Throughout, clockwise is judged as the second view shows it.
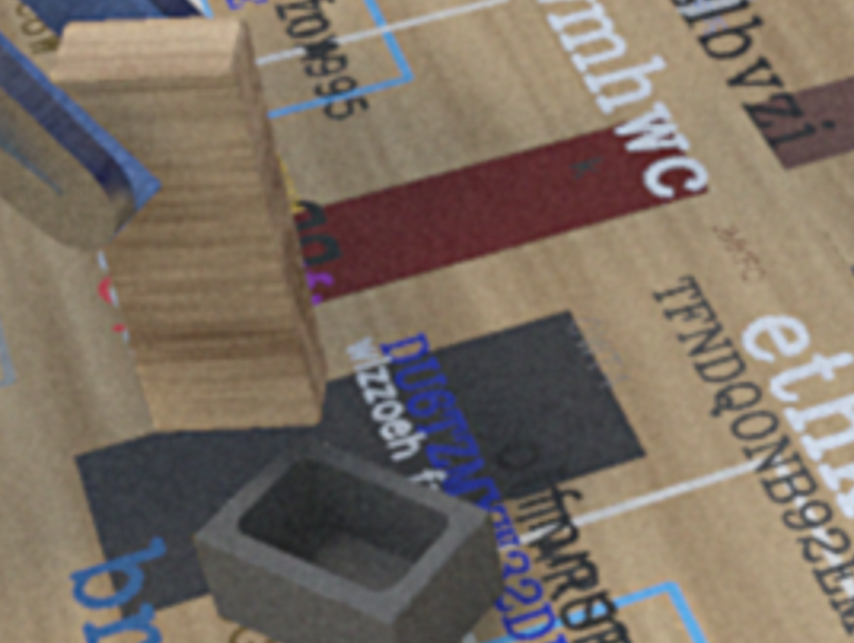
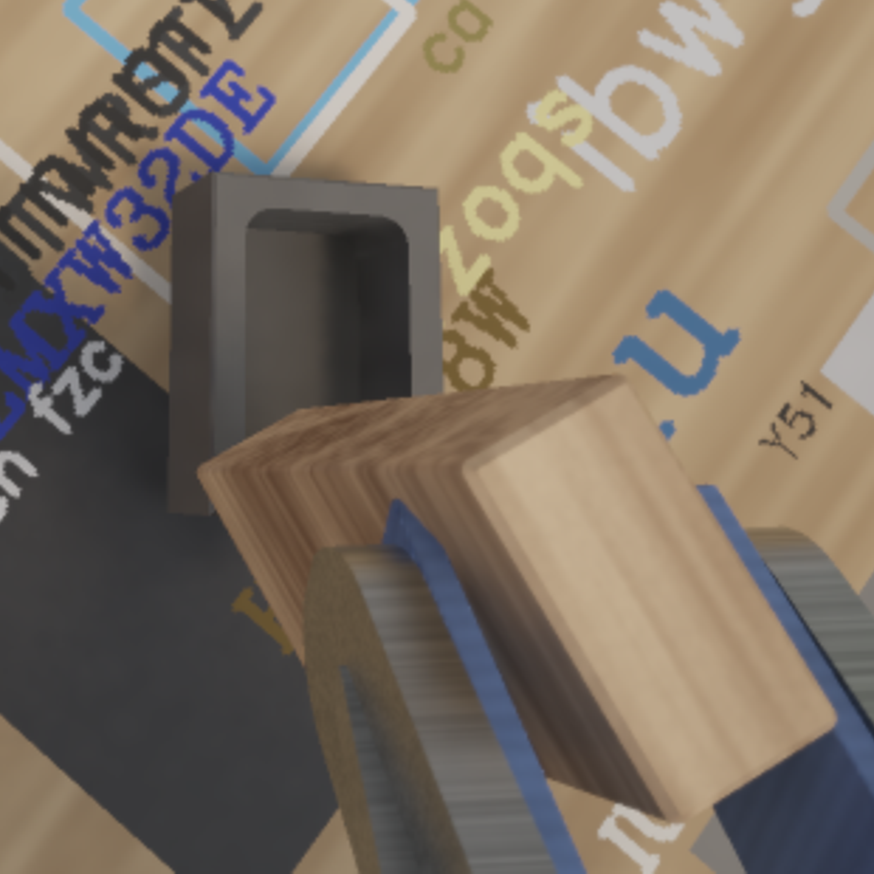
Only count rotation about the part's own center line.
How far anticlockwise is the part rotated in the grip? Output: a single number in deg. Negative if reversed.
25
